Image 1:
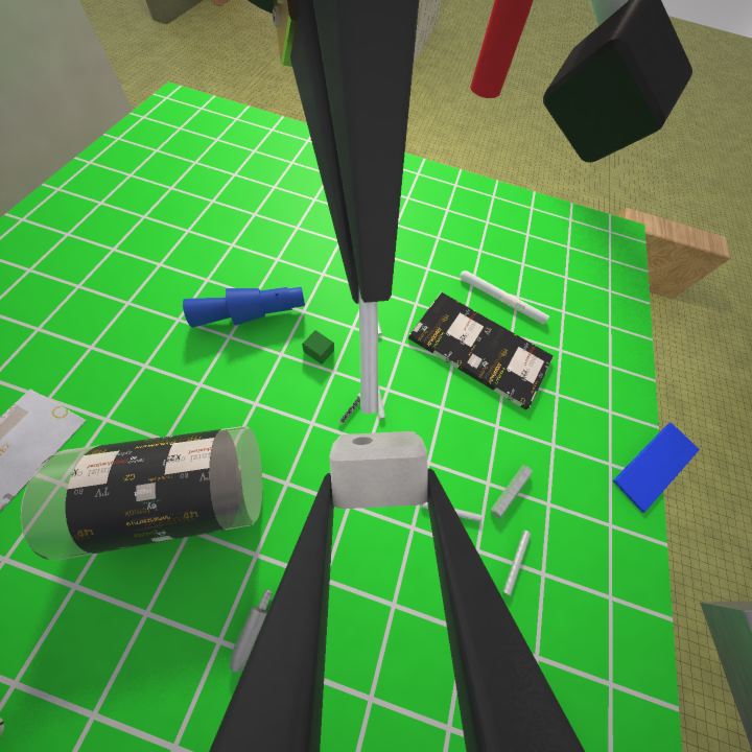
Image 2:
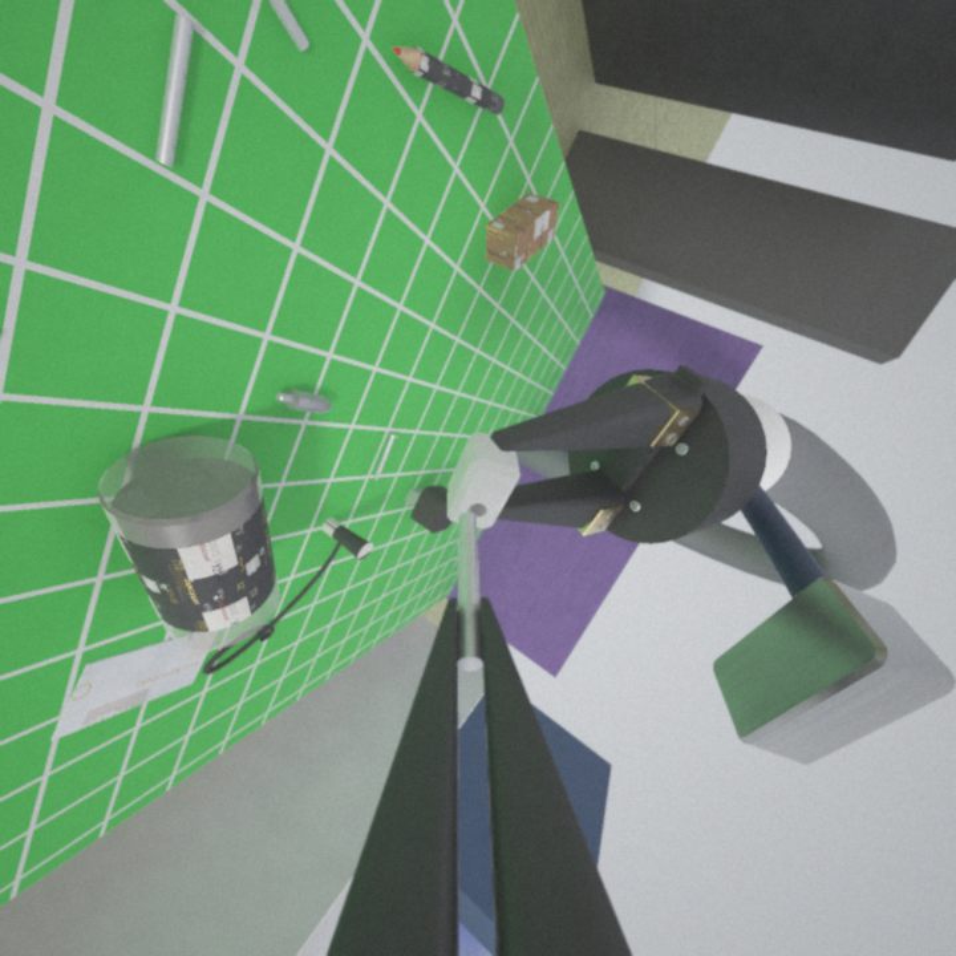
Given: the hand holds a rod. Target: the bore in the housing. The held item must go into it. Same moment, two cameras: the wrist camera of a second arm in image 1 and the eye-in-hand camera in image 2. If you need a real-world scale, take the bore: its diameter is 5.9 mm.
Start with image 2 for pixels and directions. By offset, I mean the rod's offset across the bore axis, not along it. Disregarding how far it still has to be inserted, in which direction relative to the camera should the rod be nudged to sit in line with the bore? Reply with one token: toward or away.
away

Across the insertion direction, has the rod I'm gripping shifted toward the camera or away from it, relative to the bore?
It has shifted toward the camera.

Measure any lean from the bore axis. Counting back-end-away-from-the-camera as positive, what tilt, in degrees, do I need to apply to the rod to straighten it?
2.6 degrees

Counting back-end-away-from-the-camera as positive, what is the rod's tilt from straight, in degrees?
-2.6 degrees

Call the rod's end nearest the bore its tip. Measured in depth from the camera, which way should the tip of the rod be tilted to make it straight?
Toward the camera

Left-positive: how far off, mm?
3.1 mm
